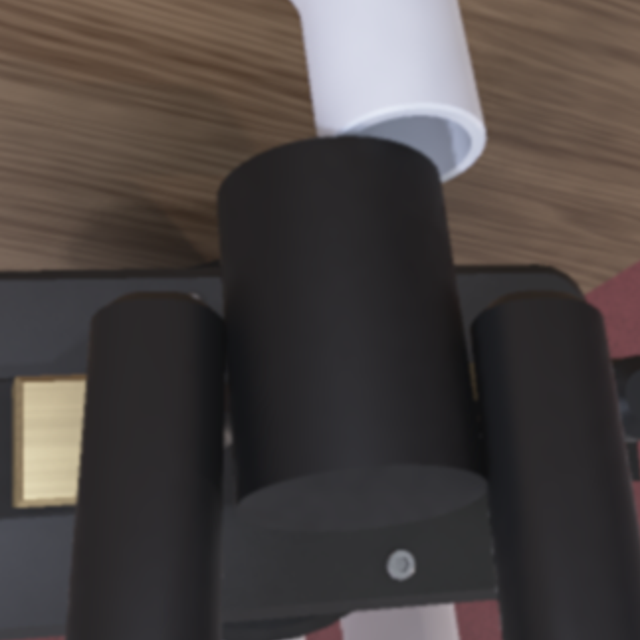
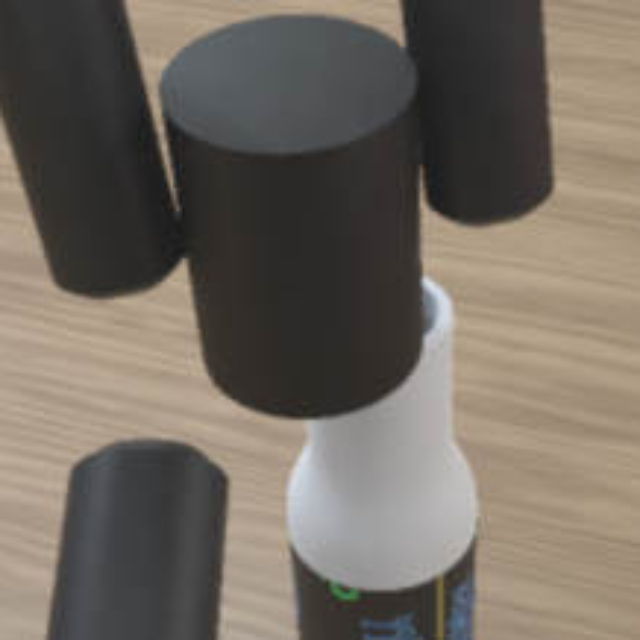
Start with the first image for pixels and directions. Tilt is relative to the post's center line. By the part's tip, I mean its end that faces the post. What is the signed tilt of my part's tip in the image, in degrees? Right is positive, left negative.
2°

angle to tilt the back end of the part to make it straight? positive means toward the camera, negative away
+2°

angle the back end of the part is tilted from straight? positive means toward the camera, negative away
-2°

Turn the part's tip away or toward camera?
away

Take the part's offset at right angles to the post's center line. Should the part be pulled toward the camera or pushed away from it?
pulled

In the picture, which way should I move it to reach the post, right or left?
right

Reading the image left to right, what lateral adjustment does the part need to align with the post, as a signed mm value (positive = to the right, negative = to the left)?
+8 mm
